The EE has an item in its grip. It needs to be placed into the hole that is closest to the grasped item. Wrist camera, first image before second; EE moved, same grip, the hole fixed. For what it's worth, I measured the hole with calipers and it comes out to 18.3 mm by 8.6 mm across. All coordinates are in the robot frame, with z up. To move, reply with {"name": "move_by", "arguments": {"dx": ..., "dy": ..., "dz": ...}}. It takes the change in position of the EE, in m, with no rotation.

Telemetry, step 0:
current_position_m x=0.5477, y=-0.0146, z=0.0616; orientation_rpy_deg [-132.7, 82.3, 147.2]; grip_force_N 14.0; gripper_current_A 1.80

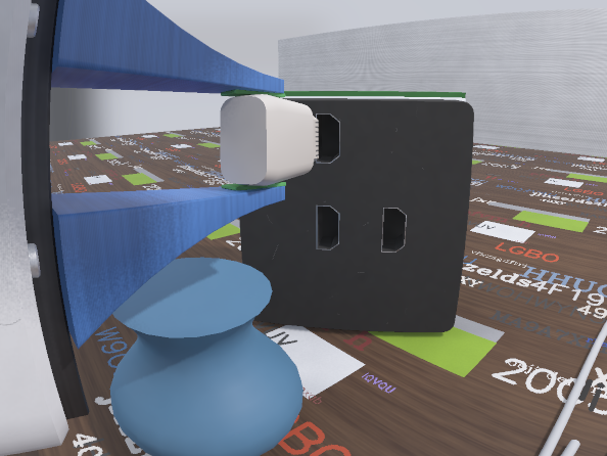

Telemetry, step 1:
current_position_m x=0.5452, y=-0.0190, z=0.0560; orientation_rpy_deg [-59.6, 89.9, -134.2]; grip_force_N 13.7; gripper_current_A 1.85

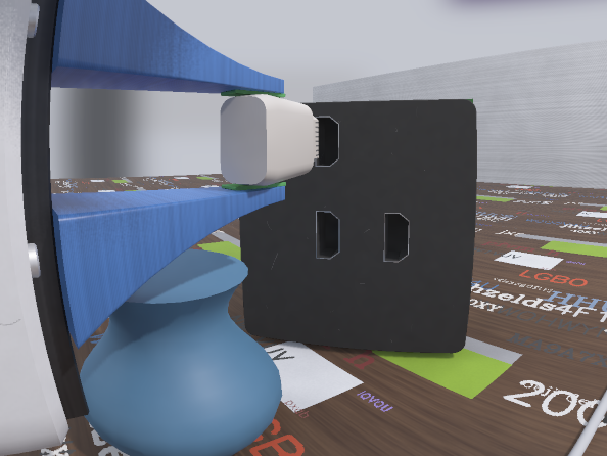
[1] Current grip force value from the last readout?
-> 13.7 N
